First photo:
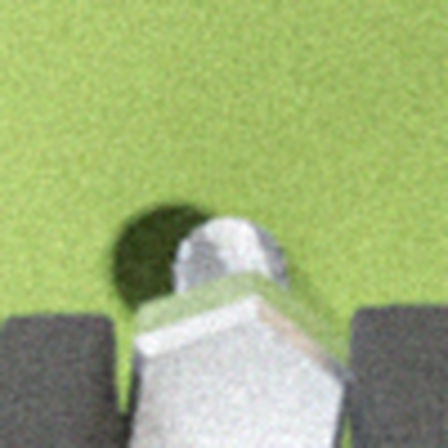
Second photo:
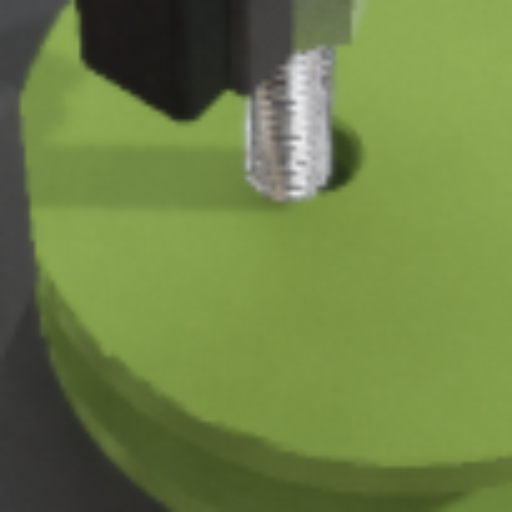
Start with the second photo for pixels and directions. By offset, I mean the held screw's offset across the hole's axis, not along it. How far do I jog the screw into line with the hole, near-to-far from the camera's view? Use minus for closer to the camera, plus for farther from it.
+3.4 mm

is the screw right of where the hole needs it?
no

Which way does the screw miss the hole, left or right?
left

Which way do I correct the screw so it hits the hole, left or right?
right
